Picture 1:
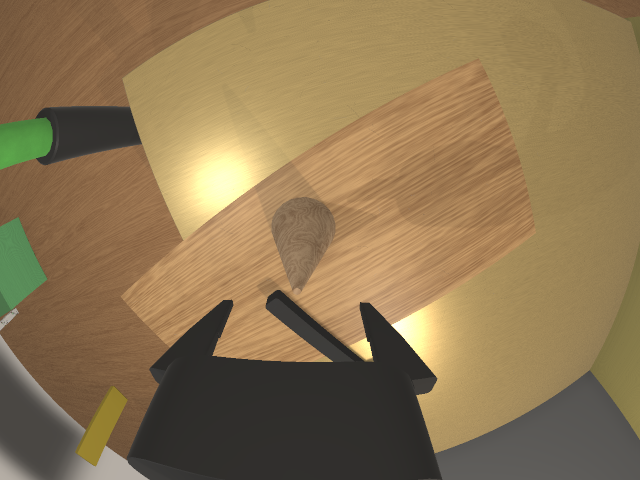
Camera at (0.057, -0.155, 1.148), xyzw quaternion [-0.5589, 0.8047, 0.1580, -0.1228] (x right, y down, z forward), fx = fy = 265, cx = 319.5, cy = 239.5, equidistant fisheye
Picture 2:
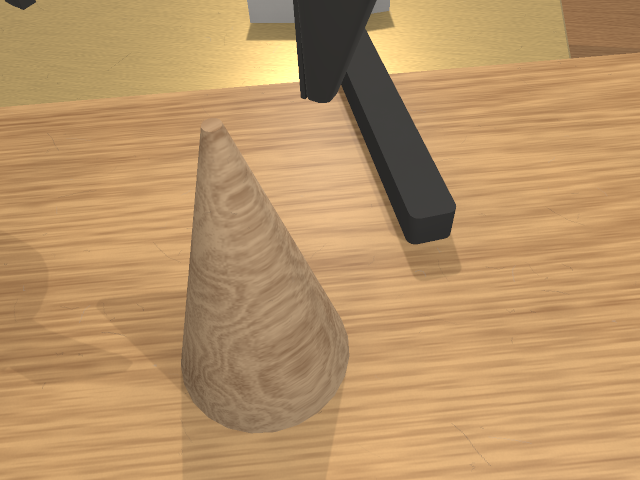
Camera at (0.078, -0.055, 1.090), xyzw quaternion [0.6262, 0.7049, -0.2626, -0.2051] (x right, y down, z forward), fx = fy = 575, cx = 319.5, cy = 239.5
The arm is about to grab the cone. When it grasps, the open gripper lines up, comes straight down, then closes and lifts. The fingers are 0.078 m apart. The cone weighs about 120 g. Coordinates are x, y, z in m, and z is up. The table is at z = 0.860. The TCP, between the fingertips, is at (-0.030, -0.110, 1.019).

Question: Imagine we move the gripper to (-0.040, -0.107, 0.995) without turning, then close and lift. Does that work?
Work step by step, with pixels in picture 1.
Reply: Open fingertips: (245, 293) and (355, 295)
Their height above the table: 0.135 m
Way in: clear.
Between the pads: nothing. They close 0.006 m short of it.
Answer: No.

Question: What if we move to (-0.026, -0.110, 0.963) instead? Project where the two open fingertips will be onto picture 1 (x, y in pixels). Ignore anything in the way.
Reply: (248, 256) and (347, 258)

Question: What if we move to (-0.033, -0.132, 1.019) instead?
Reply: (266, 296) and (394, 296)

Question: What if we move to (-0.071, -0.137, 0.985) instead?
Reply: (300, 307) and (398, 305)

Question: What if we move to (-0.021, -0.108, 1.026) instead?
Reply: (220, 297) and (353, 300)

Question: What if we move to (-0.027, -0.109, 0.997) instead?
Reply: (238, 280) and (353, 281)

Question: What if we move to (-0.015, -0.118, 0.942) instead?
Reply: (257, 231) and (349, 232)

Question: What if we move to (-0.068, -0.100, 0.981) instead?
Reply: (257, 313) and (354, 314)

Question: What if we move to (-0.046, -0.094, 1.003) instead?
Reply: (231, 311) and (341, 314)
